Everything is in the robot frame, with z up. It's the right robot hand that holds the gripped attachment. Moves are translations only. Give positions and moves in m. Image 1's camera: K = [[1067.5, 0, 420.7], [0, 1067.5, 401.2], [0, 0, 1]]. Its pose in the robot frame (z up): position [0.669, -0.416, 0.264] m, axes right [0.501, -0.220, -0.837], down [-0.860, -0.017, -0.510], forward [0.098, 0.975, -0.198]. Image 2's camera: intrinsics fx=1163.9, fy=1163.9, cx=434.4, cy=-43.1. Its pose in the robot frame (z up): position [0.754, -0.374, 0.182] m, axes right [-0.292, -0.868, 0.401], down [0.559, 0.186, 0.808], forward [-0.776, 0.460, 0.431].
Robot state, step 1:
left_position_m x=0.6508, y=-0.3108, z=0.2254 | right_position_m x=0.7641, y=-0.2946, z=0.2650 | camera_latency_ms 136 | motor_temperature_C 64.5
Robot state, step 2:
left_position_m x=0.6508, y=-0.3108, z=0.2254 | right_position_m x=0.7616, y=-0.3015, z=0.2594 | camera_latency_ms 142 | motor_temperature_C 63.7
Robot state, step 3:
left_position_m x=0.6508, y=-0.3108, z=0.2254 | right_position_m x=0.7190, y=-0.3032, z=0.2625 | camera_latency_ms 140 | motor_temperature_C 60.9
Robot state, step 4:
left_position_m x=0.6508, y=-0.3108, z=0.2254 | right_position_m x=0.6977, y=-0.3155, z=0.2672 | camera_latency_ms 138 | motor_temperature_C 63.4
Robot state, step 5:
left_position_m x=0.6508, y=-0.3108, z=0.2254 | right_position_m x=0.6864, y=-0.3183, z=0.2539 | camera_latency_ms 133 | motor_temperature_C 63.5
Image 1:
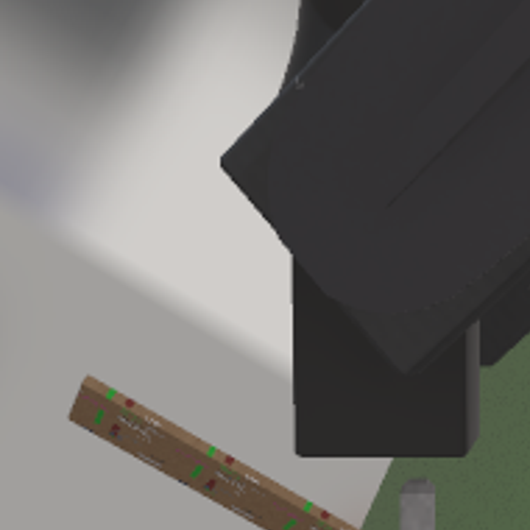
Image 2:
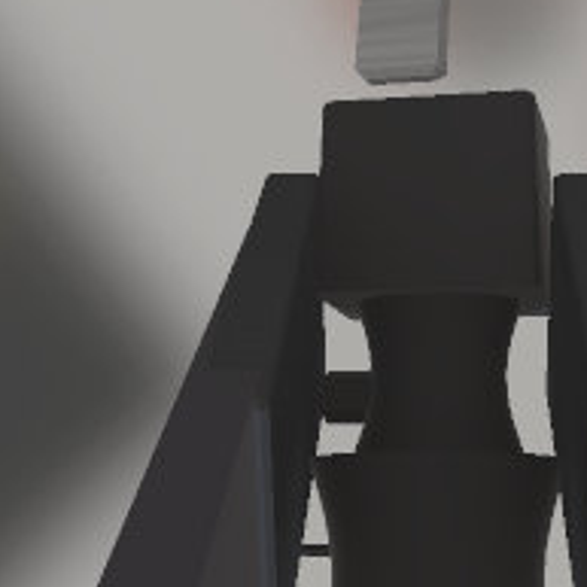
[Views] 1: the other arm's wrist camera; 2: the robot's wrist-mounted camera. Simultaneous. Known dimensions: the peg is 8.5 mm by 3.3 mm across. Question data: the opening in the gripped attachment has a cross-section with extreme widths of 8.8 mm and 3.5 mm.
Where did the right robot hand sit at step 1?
x=0.7641, y=-0.2946, z=0.2650

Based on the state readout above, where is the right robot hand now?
x=0.6864, y=-0.3183, z=0.2539
